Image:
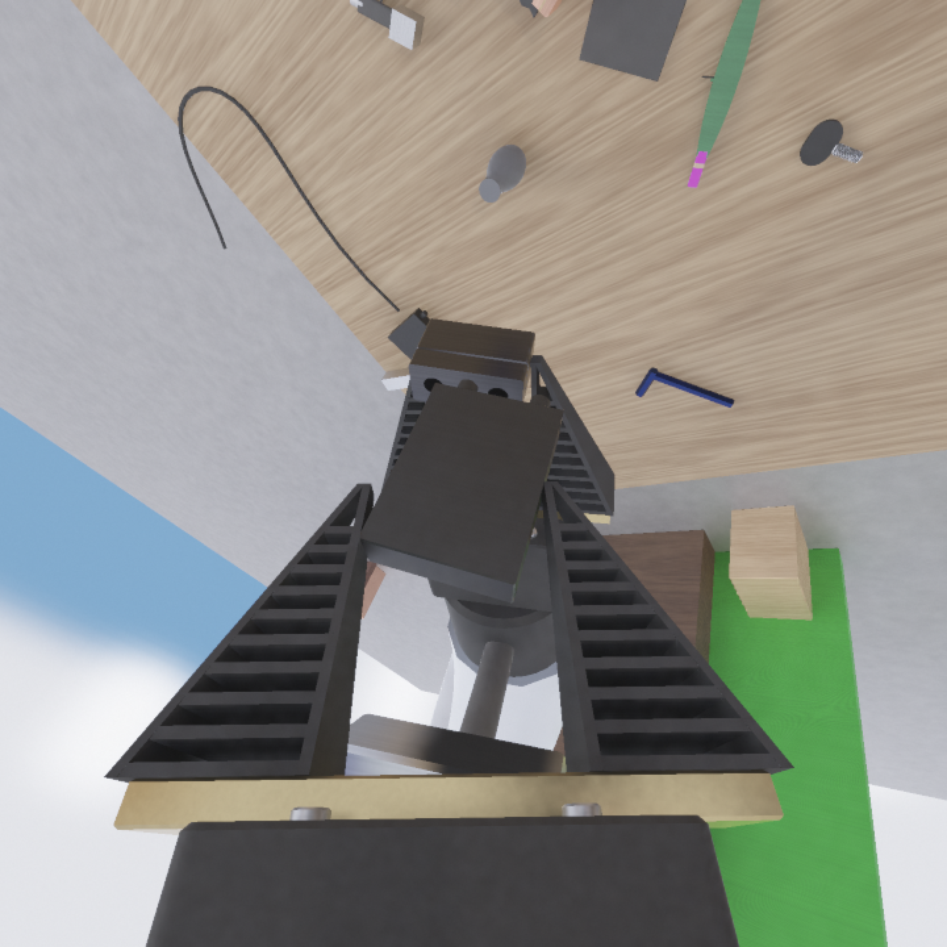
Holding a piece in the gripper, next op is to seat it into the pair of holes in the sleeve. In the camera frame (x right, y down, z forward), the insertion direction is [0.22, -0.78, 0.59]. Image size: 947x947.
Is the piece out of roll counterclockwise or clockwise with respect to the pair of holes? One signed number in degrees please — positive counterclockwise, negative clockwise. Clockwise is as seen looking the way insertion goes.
0.0
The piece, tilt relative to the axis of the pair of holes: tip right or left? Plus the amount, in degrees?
right, 3.9°
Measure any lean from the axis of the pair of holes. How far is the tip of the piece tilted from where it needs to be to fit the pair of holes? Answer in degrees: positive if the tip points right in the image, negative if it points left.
+3.9°
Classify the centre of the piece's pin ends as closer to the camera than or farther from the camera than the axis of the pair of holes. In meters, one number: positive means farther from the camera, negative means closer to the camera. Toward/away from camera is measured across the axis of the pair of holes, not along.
-0.0134
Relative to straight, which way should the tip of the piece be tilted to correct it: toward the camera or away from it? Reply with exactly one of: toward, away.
away
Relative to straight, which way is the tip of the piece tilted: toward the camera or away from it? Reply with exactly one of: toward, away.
toward
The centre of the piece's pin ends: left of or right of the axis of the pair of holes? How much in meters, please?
right, 0.0109 m
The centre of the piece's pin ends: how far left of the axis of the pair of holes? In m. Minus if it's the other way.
-0.0109
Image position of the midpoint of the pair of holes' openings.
(465,390)
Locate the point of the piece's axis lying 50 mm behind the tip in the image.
(443,553)
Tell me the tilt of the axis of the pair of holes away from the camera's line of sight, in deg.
45.2°
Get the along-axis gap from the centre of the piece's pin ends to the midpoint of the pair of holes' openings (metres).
0.0096 m
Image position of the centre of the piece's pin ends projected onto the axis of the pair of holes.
(457,412)
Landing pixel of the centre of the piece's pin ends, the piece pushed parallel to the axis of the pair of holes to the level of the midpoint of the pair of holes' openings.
(510,369)
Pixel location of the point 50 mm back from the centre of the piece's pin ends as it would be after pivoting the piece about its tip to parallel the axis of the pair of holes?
(460,552)
